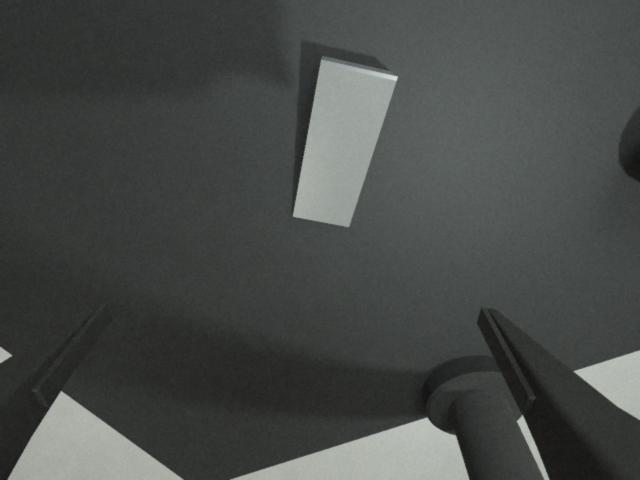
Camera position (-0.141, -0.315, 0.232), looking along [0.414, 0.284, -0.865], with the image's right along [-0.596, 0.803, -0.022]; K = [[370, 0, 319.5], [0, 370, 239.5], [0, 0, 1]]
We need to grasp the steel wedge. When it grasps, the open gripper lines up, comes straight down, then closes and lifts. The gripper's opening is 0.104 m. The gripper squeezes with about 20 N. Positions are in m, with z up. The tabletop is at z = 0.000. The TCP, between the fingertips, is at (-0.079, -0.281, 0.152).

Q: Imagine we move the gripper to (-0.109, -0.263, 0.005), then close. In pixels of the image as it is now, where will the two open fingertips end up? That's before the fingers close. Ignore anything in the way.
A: (281, 133) and (453, 133)

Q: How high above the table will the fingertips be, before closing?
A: 0.005 m

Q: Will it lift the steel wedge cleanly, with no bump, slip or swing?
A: Yes.

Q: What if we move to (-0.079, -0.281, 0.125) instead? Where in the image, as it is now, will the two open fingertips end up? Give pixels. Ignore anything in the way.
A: (150, 258) and (450, 260)

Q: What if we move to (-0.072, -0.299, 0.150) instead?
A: (45, 289) and (413, 292)
